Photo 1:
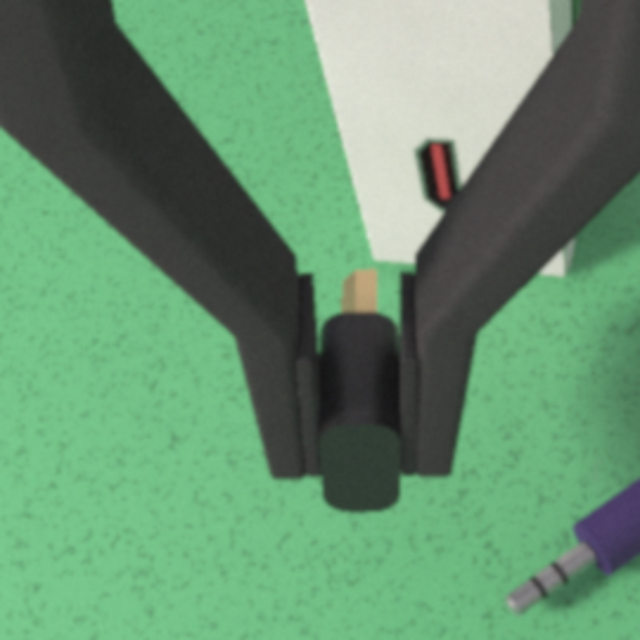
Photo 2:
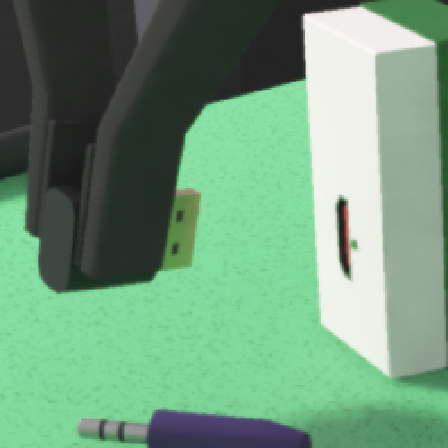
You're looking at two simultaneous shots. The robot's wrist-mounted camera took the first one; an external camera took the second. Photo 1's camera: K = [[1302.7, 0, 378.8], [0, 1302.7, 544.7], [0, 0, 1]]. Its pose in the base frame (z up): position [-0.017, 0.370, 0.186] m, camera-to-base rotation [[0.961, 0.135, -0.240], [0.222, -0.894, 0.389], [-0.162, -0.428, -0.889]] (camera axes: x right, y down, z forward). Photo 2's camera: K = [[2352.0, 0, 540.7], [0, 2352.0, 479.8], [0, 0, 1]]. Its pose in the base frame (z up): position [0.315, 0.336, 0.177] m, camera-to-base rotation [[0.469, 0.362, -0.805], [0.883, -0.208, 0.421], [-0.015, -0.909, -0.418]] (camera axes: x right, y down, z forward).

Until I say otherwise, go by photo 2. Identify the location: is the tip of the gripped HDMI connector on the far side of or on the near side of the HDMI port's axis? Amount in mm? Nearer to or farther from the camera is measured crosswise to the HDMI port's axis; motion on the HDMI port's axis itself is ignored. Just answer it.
Far side, 2.5 mm
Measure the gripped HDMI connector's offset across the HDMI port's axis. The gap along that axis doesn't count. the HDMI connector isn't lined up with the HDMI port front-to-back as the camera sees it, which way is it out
back, away from the camera
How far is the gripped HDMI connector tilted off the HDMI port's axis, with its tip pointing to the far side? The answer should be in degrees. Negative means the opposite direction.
17
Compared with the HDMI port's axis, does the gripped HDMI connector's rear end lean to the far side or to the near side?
Near side
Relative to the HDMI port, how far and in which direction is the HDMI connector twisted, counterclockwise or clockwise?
It's twisted 8° clockwise.
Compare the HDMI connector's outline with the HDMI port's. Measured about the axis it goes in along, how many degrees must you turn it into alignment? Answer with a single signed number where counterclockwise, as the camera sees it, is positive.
+8 degrees
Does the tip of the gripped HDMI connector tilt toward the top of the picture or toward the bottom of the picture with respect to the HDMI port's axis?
Down
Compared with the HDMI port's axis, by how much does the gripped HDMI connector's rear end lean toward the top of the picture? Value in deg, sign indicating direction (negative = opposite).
2
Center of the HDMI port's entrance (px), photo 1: [439, 176]
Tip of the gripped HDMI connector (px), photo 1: [360, 306]
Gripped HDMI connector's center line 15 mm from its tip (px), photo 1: [360, 392]
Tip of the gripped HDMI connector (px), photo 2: [190, 225]
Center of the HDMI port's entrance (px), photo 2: [343, 236]
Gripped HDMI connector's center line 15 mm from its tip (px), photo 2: [118, 233]
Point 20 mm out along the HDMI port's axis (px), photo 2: [240, 254]
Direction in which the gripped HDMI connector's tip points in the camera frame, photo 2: [0.73, -0.17, 0.67]
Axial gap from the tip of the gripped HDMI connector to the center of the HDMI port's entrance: 27.3 mm
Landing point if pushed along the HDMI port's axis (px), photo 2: [332, 201]
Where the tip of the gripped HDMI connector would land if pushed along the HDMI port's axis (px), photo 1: [403, 148]
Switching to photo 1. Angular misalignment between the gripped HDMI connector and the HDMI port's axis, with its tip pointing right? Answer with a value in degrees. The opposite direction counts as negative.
-12
